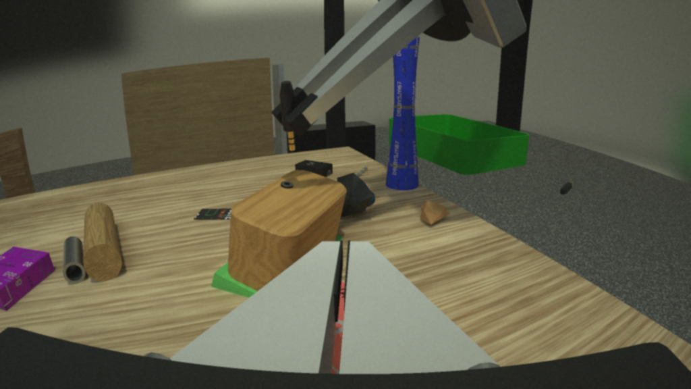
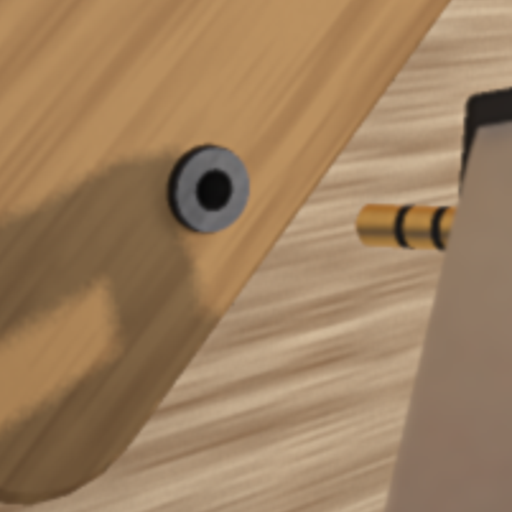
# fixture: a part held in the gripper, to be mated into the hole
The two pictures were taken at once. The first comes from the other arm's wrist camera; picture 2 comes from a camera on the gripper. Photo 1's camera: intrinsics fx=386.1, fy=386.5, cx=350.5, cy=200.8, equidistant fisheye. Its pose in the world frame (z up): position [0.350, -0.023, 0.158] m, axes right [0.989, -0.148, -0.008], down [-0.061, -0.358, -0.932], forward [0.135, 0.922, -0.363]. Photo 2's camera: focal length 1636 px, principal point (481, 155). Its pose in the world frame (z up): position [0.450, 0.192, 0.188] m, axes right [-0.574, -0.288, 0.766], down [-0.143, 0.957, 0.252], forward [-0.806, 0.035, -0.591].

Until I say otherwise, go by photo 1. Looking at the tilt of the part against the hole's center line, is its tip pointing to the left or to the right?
Right
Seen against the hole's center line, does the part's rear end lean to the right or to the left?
Left
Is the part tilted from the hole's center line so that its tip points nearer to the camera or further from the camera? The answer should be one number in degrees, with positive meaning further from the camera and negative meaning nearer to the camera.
9
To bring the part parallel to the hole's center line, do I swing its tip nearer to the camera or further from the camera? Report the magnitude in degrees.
Nearer, 9°
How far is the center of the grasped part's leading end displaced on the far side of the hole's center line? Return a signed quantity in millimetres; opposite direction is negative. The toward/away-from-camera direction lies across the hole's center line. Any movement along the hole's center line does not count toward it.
-0.1
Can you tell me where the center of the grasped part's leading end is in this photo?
(292, 149)
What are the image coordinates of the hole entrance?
(287, 183)
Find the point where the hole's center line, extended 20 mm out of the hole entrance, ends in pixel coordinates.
(291, 154)
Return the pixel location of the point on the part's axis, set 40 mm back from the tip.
(286, 86)
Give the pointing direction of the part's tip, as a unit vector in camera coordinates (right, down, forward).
[0.02, 0.81, 0.59]
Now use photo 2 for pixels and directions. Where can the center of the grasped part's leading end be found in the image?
(364, 224)
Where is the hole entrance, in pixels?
(213, 190)
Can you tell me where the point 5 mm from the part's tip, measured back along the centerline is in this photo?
(414, 227)
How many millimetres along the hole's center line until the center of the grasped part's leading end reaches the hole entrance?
22.7 mm
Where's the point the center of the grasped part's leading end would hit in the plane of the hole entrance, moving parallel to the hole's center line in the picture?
(214, 189)
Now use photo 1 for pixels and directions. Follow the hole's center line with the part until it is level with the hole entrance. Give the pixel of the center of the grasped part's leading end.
(287, 183)
